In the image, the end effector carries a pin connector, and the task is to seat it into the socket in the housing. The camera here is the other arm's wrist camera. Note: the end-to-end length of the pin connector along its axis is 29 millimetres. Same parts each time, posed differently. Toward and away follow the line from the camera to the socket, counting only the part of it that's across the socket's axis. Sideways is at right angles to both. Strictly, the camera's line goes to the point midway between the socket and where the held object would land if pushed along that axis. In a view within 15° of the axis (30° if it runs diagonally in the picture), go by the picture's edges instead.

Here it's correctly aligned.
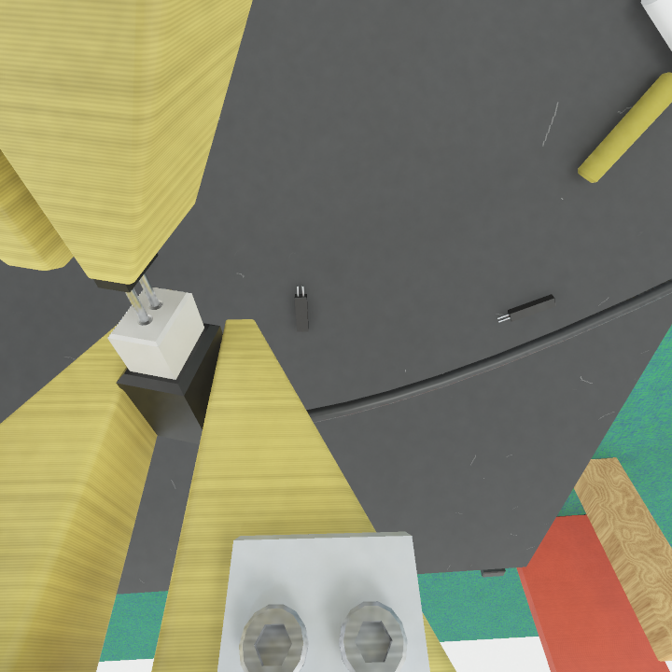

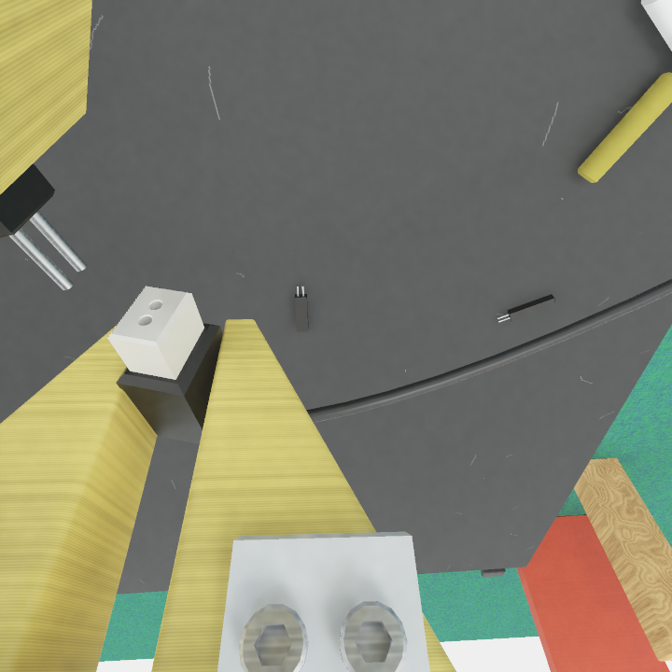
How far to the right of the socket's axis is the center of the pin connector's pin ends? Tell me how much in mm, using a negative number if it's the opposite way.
-4.5
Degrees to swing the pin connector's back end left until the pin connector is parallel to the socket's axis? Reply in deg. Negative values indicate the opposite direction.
-10

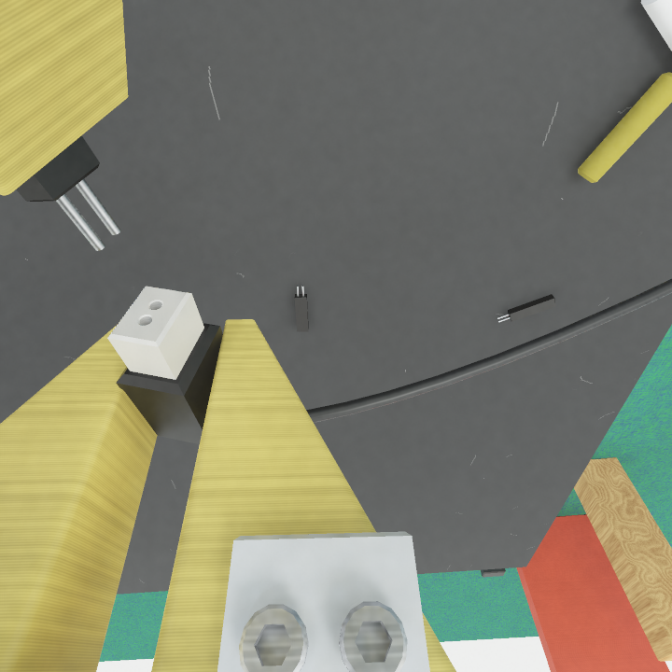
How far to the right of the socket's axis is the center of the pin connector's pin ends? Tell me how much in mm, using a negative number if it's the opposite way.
-0.4
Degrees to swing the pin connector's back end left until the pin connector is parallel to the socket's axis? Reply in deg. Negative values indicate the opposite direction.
-10

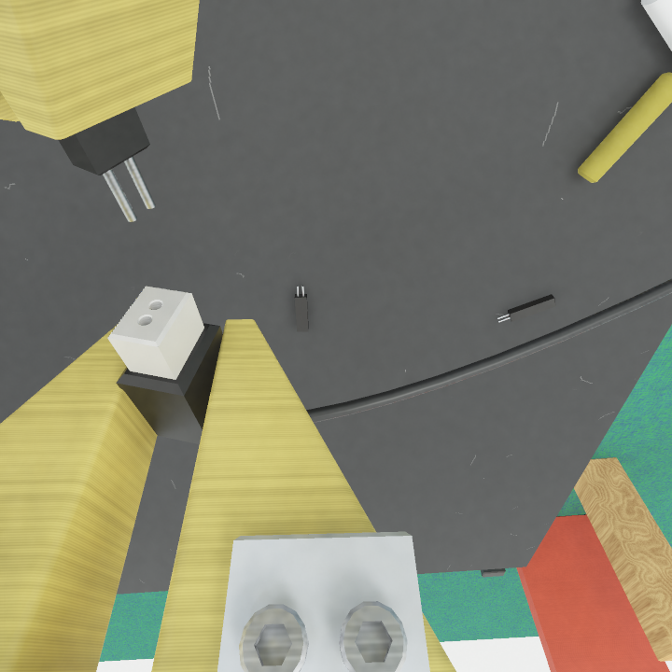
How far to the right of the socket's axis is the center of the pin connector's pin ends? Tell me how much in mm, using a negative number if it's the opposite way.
+3.6
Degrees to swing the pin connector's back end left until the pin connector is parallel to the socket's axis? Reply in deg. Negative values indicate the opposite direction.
-4

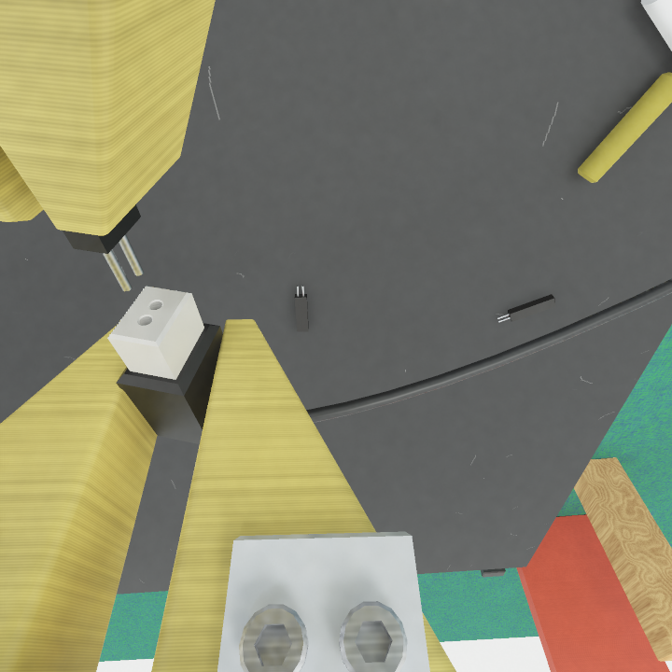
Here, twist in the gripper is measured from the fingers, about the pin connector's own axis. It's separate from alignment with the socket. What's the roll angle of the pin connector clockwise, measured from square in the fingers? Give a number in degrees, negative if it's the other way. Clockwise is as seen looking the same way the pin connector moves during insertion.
0
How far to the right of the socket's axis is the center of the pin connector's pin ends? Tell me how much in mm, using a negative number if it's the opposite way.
-0.1
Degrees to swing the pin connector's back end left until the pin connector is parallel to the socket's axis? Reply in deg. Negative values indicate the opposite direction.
0

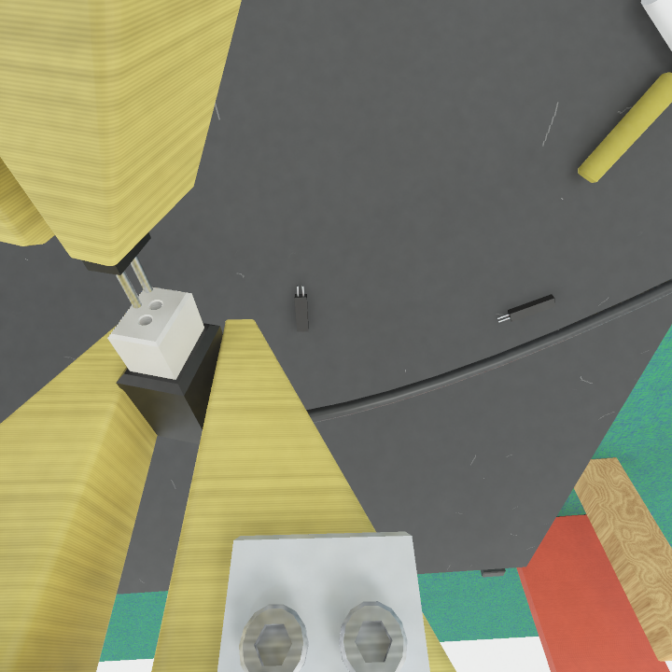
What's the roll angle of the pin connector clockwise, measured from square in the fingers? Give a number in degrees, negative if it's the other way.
-5
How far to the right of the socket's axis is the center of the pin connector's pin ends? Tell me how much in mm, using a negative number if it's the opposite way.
0.0
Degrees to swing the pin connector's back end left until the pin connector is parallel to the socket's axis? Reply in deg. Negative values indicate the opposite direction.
0

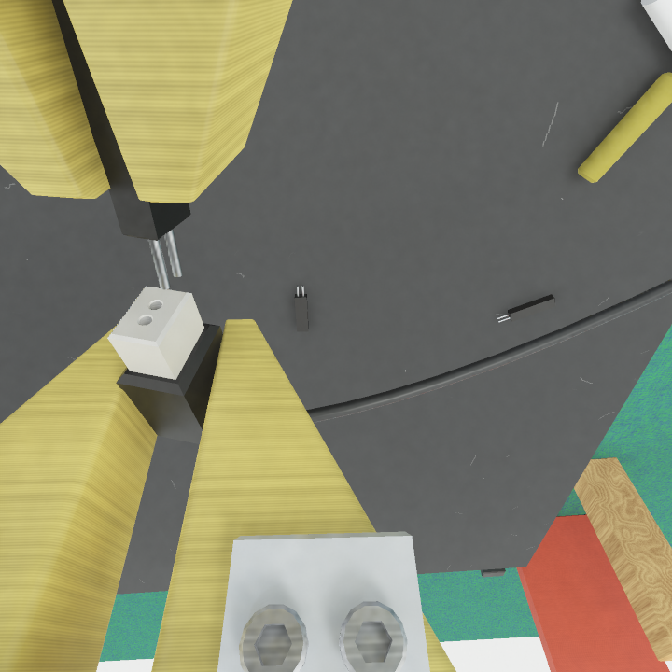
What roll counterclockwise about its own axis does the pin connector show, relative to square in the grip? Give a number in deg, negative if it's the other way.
-4
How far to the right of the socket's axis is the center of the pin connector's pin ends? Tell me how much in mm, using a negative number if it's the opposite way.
+3.4
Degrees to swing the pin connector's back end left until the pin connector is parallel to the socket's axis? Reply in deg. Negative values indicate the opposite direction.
+8

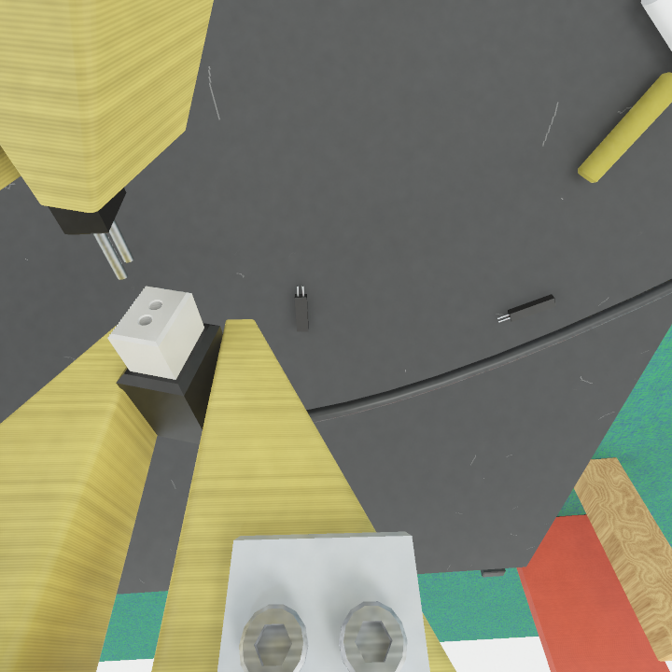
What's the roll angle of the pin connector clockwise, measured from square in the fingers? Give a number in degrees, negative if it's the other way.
-19
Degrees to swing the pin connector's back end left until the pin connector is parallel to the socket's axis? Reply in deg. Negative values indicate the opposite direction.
0
